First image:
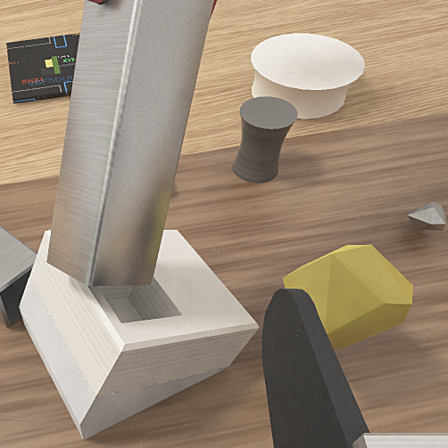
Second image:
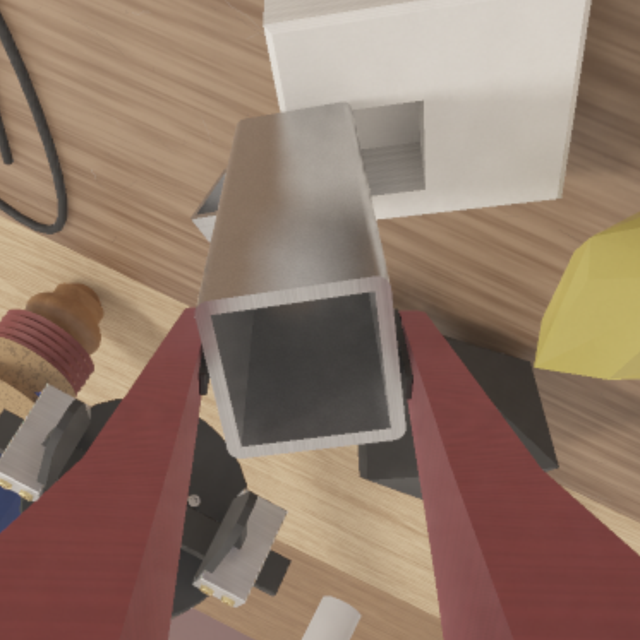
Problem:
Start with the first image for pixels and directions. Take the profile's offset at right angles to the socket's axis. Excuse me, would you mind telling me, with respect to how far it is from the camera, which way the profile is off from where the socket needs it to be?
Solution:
Too near the camera
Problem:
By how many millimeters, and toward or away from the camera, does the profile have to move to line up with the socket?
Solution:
9.2 mm away from the camera.
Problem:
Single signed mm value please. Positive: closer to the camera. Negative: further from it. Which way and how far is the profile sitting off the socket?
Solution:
9.2
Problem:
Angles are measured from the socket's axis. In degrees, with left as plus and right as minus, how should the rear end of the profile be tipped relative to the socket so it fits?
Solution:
-15°
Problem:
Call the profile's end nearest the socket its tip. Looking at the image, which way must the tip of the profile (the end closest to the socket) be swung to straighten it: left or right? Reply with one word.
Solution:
left
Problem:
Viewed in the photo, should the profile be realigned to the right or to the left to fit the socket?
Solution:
Right
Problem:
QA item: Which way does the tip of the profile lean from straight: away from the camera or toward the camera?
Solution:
The tip leans 20° toward the camera.
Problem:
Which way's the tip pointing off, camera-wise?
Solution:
Toward the camera.
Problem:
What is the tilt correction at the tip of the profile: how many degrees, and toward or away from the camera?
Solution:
20° away from the camera
